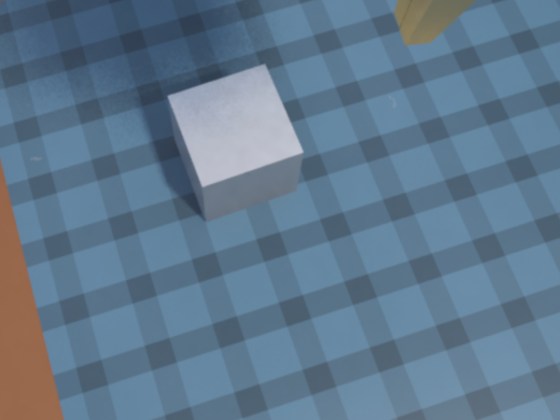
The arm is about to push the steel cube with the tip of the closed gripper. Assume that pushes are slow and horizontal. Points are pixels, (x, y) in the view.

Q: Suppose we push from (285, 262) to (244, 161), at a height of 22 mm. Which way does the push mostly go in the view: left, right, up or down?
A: up

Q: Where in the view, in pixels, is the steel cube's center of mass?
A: (234, 145)

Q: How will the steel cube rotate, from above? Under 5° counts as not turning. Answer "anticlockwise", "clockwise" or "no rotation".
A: no rotation
